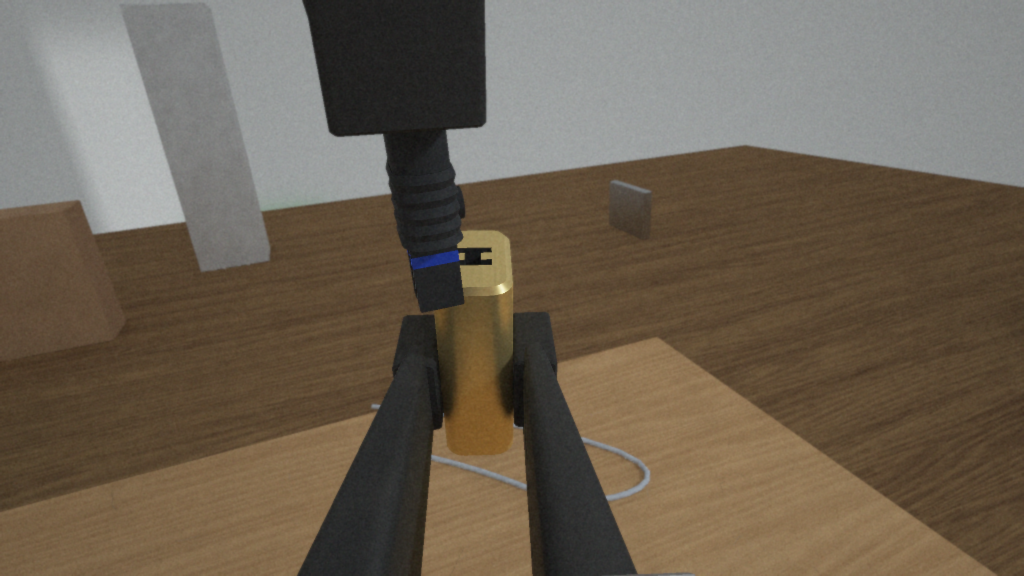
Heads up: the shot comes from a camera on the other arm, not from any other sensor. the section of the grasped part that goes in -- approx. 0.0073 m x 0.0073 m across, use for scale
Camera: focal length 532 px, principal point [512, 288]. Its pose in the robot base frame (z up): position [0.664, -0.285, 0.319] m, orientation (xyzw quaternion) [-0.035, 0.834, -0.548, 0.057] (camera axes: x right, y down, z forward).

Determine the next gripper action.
Swing the grasped part's tail end 3° right and 3° to the near side, pivoting on its tip. Turn it 15° clockwise, as seen from its tail end. Shift the grasped part 6.6 mm right and 15.9 mm to the far side. Then guide it straight in.
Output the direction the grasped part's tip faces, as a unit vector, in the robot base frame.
[0.00, -0.10, -1.00]
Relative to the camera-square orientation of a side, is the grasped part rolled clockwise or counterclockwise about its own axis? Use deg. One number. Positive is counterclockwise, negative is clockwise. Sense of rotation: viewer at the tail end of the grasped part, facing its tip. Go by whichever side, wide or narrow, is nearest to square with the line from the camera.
+6
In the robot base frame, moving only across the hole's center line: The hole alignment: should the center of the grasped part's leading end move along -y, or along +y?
-y
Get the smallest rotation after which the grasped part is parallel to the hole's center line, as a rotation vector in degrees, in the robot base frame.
[-2, -4, 0]
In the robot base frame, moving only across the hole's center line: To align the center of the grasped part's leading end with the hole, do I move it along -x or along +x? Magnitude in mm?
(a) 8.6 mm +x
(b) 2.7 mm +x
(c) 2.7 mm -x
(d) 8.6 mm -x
c
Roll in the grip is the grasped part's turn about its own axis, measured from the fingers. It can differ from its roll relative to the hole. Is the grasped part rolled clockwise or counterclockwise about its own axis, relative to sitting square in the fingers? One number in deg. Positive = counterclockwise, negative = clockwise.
+3
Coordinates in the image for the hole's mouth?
[472, 256]
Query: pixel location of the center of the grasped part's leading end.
[439, 298]
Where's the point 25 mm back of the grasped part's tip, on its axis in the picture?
[416, 152]
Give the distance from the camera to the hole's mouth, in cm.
10.5 cm
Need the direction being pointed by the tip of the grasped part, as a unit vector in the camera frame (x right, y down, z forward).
[0.07, 0.87, 0.48]
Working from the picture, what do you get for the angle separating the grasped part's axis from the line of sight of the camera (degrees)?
61°
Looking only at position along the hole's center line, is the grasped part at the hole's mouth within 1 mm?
yes
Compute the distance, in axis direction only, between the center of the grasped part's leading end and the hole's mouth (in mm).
0.5 mm
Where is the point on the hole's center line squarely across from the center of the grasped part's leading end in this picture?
[472, 253]
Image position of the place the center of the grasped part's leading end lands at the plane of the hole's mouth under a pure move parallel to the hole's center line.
[439, 301]
